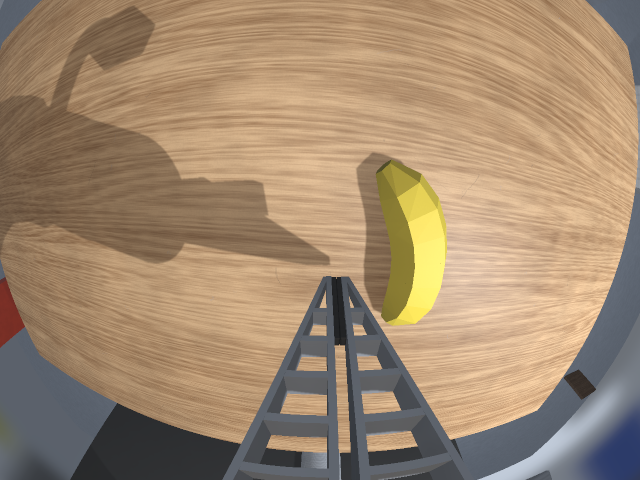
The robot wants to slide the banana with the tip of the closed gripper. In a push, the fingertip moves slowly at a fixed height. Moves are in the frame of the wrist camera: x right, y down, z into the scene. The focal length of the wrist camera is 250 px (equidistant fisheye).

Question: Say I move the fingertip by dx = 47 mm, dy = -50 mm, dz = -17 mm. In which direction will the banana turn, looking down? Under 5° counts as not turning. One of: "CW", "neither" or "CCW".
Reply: CW

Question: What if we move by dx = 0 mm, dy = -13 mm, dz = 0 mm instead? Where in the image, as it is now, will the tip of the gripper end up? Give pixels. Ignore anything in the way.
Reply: (336, 254)

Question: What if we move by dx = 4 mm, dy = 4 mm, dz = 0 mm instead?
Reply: (344, 287)
